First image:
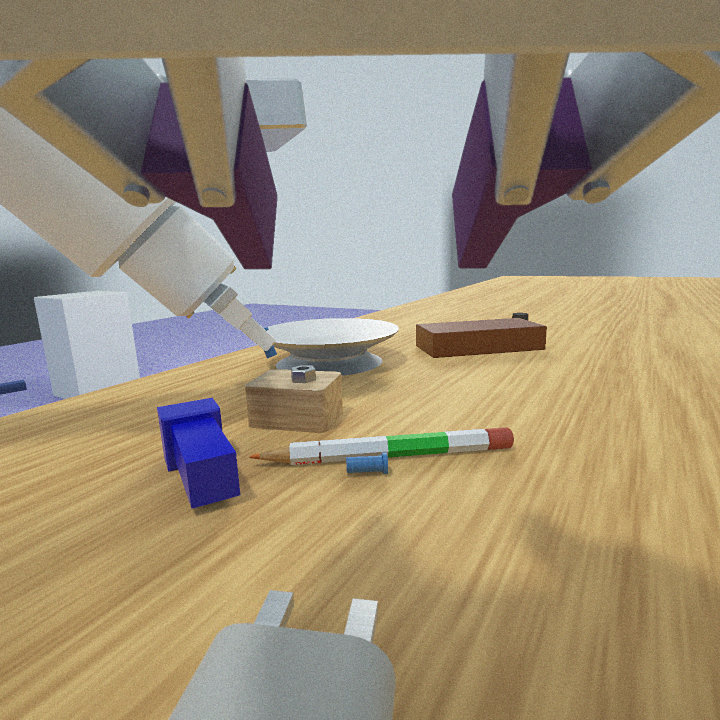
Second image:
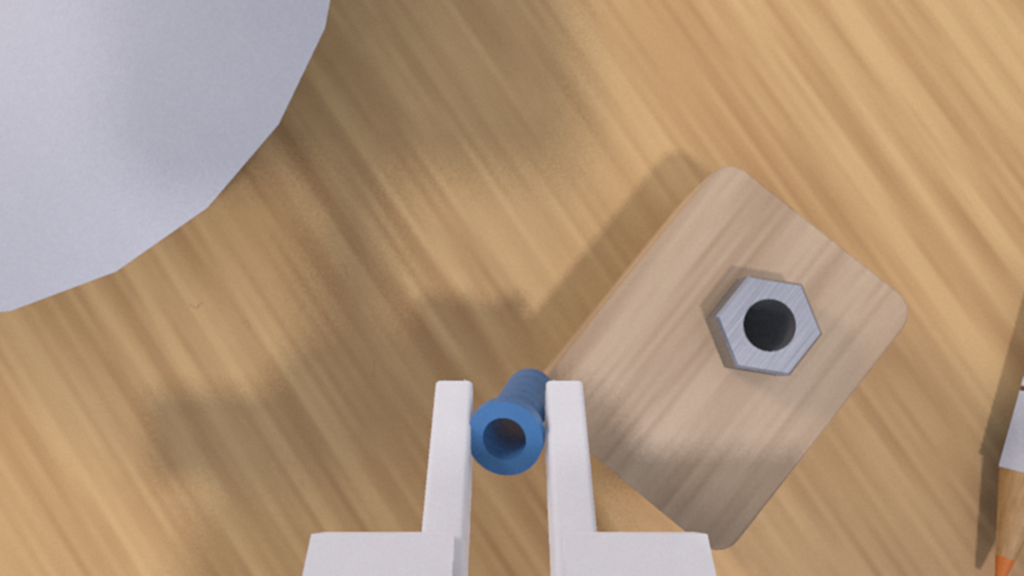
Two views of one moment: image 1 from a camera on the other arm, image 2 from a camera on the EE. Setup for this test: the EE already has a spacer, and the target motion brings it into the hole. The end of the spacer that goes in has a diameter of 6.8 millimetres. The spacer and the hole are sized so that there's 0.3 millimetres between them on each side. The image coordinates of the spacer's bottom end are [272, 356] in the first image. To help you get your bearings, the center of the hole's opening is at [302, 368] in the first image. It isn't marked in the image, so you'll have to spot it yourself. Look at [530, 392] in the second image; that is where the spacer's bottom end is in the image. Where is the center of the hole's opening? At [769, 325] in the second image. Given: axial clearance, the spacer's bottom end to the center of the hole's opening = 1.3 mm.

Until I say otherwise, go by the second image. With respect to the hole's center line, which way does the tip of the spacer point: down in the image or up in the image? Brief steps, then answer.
Tip at [530, 392]
10 mm back along its center line: [516, 416]
If it were straight, that would be at [532, 394]
The difference has a component of 22.0 px down in the image
At about 7.94 px/mm, that's 22.0 / 7.94 = 2.8 mm
Its back end leans asin(2.8 / 10) = 16° that way, so its tip points up in the image
Answer: up

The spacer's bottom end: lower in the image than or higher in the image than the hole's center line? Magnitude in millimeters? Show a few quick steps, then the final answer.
Tip at [530, 392], hole at [769, 325]
Gap along the axis ≈ 1.3 mm
Pushed straight in, it lands at [530, 391]
Its miss has a component of 66.6 px down in the image
Scale that way ≈ 7.16 px/mm
Offset = 66.6 / 7.16 = 9.3 mm
Answer: lower, 9.3 mm

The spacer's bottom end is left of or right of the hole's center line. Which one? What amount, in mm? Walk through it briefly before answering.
Tip at [530, 392], hole at [769, 325]
Gap along the axis ≈ 1.3 mm
Pushed straight in, it lands at [530, 391]
Its miss has a component of 240.3 px left
Scale that way ≈ 7.14 px/mm
Offset = 240.3 / 7.14 = 33.7 mm
Answer: left, 33.7 mm
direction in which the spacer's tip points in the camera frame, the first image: [0.36, 0.92, 0.16]
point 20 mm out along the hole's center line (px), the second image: [819, 317]
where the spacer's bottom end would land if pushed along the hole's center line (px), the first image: [272, 358]

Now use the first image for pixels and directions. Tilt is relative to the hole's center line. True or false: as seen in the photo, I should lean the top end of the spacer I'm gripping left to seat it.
False

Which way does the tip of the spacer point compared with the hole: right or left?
Right
